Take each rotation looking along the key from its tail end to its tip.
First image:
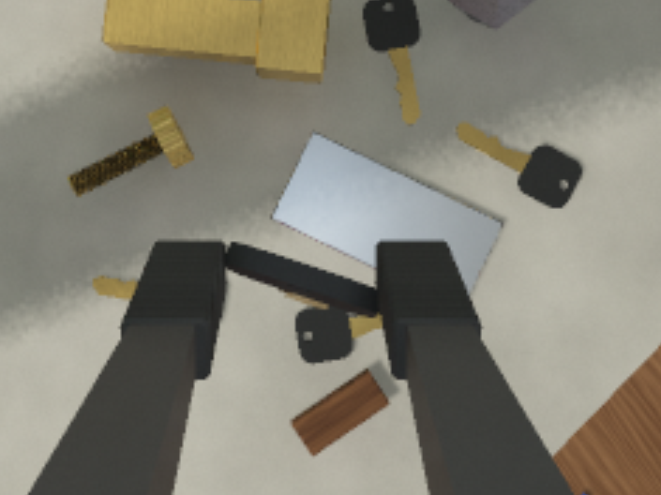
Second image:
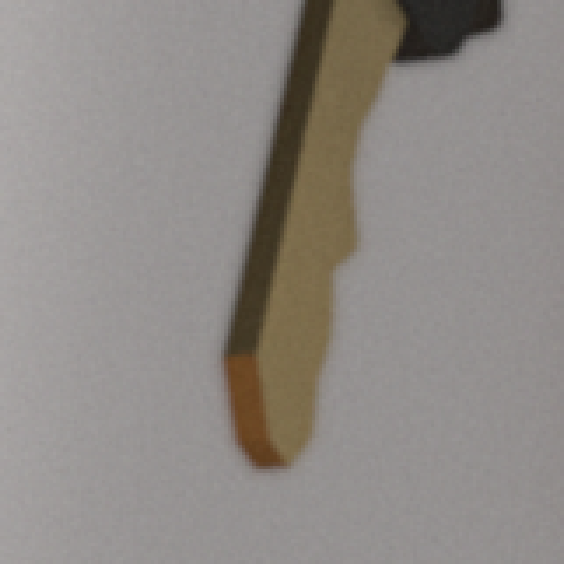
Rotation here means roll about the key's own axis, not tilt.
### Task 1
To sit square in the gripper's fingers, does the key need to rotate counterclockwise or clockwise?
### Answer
Counterclockwise
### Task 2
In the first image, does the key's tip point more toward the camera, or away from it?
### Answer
Away
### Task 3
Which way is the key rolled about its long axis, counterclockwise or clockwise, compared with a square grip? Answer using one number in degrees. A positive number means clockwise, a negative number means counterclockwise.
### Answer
+18.3
